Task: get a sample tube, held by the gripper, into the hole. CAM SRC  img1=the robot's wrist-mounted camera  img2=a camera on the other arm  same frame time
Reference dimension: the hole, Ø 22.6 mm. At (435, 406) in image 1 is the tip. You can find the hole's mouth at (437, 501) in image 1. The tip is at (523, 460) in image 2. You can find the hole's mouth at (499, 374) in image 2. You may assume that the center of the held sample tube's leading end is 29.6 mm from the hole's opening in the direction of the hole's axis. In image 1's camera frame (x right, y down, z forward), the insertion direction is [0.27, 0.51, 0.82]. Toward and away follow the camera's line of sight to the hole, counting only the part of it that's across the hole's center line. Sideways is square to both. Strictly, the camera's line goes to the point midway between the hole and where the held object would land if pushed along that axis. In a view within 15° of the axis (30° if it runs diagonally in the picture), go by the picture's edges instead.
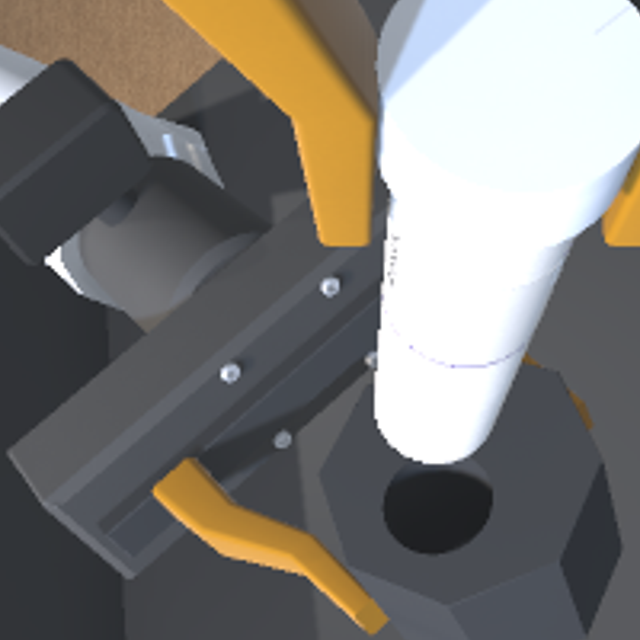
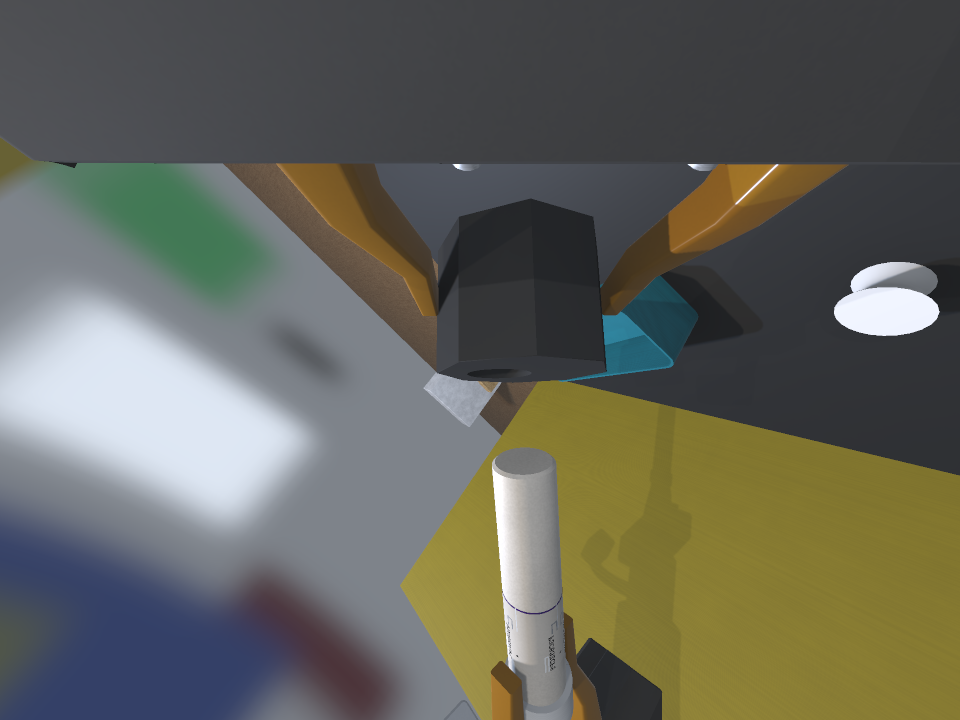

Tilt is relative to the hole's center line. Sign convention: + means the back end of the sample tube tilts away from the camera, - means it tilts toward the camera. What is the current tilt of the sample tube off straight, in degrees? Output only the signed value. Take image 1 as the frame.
-18
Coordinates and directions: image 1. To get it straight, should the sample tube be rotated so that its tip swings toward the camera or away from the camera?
Toward the camera
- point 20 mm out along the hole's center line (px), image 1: (412, 456)
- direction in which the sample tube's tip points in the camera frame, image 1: [-0.03, 0.33, 0.94]
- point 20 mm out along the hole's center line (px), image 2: (500, 431)
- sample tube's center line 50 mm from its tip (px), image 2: (531, 586)
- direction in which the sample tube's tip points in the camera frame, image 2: [-0.08, -0.98, -0.18]
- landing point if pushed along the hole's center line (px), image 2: (520, 374)
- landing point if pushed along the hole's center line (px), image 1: (468, 478)
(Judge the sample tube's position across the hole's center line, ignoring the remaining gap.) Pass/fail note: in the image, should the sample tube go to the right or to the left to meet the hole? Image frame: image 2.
To the left
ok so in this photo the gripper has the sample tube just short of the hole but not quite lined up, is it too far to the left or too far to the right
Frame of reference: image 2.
too far to the right
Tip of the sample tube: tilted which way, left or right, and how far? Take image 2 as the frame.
3° to the left
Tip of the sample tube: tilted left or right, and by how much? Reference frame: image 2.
Left by 3°
